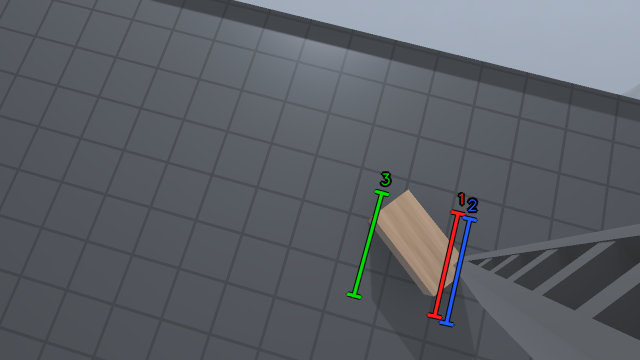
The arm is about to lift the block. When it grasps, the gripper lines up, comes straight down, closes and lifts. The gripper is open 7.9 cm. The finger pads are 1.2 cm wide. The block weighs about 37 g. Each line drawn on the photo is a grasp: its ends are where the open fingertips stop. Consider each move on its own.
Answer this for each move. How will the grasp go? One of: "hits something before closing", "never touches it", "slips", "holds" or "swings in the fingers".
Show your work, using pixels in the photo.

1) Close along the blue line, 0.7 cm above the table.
Open fingertips: [446, 323] and [469, 218]
Way in: clear.
The fingers overlap it by 1.9 cm from their tips.
They meet a corner or a slope.
That's too steep for friction to hold.
Answer: slips

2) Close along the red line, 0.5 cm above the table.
Open fingertips: [434, 316] and [458, 213]
Way in: clear.
The fingers overlap it by 2.2 cm from their tips.
They meet a corner or a slope.
That's too steep for friction to hold.
Answer: slips
